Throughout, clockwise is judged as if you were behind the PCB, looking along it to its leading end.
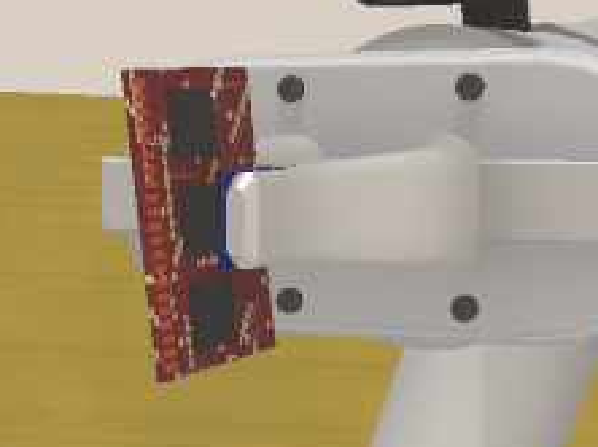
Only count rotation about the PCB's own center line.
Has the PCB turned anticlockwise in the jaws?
No
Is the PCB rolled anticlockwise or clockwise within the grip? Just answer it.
Clockwise
